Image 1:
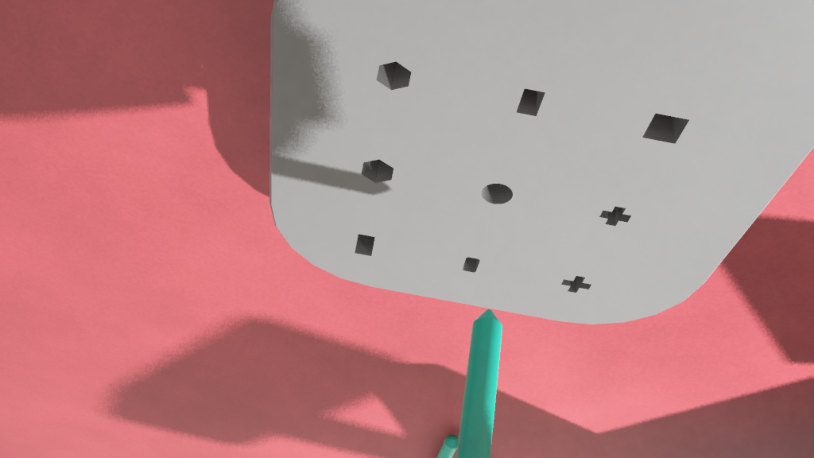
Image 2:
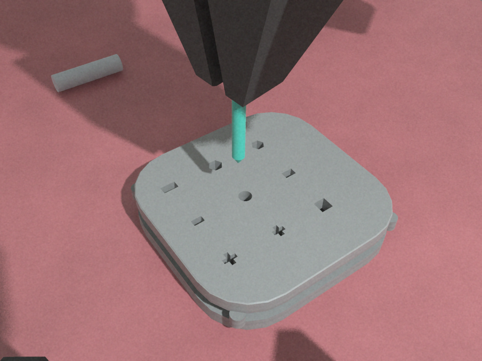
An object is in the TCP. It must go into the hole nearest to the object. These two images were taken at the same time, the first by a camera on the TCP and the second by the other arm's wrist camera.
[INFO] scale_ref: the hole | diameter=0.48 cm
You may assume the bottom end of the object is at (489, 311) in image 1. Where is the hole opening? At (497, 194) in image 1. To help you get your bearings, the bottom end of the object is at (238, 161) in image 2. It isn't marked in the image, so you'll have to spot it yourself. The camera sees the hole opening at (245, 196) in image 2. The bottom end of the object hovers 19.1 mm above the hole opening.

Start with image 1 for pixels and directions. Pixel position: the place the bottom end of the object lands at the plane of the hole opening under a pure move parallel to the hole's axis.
(496, 209)

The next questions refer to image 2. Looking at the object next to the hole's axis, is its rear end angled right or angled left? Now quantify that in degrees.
0°

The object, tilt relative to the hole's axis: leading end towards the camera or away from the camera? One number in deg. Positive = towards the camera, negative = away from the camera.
3

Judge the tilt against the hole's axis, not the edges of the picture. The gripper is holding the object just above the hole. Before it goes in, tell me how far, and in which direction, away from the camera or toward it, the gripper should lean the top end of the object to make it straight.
3 degrees, toward the camera

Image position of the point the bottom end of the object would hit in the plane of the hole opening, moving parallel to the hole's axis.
(238, 201)

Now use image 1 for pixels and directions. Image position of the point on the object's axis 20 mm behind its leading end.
(475, 440)

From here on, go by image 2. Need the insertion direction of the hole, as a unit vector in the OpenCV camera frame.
[-0.01, 0.69, 0.72]

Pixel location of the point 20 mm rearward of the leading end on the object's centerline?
(238, 110)

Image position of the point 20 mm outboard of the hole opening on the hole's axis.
(246, 154)

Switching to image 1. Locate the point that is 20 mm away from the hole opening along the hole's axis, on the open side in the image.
(489, 302)

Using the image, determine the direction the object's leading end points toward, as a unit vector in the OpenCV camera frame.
[0.16, -0.75, 0.64]

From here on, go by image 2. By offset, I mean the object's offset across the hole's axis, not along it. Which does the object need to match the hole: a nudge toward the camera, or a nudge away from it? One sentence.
It needs a nudge away from the camera.

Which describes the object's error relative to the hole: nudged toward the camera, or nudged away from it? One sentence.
It's nudged toward the camera.

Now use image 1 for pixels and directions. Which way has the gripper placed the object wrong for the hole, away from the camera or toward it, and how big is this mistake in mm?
Away from the camera, 4 mm.

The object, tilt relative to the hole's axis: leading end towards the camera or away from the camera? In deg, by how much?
away, 2°

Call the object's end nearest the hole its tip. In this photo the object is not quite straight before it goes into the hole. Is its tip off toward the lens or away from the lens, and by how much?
Away from the lens, 2°
